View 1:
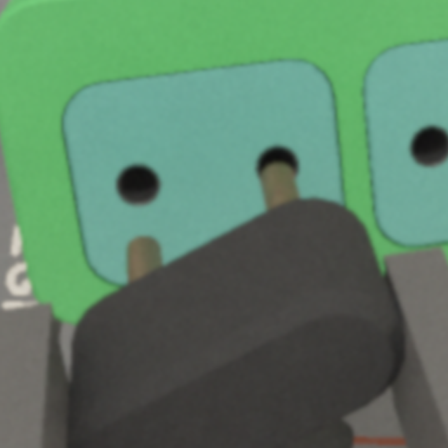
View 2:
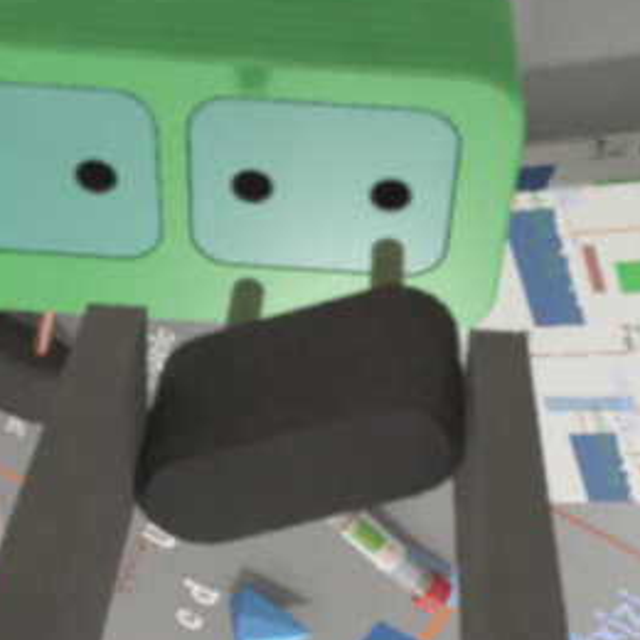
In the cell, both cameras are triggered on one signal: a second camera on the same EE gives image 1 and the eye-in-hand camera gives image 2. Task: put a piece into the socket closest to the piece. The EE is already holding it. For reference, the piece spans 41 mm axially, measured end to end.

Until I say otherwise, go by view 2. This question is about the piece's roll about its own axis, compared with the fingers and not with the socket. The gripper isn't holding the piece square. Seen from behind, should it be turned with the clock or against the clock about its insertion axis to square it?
It should be turned with the clock.
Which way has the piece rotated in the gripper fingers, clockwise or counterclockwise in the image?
Counterclockwise
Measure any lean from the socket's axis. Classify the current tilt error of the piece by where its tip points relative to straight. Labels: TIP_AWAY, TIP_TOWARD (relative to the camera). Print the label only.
TIP_AWAY
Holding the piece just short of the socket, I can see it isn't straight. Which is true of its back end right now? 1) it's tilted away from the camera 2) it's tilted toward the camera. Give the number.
2
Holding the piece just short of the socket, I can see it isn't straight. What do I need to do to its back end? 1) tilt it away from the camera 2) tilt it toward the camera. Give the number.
1
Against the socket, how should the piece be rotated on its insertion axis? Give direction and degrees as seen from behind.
Clockwise 22.7°
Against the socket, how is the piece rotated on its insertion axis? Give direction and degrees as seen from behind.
Anticlockwise 22.7°
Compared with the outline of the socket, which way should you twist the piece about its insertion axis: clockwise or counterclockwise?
Twist it clockwise.
